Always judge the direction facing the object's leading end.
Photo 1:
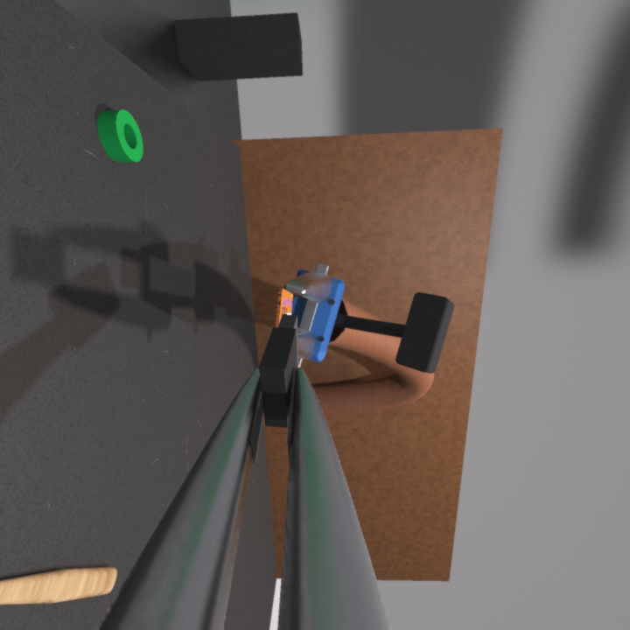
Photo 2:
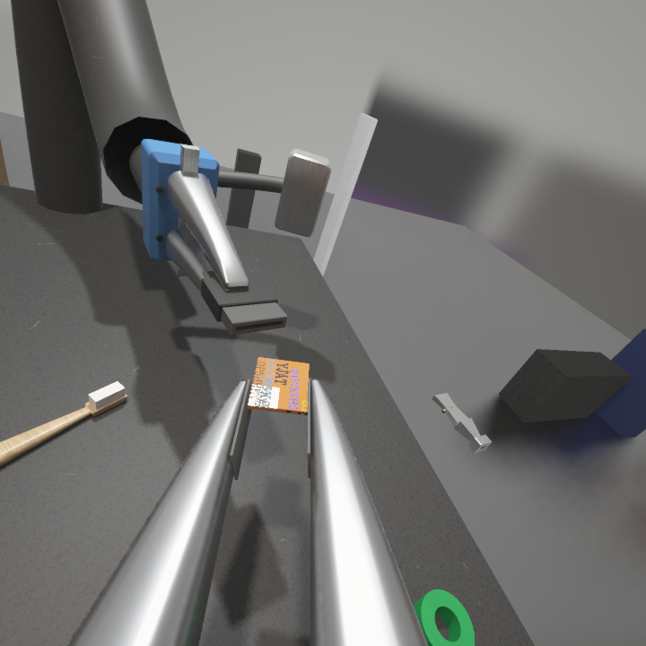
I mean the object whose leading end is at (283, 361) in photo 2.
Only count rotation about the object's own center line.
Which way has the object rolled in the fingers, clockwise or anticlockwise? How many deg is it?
10° anticlockwise
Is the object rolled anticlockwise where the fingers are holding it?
yes
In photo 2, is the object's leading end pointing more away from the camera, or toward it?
away
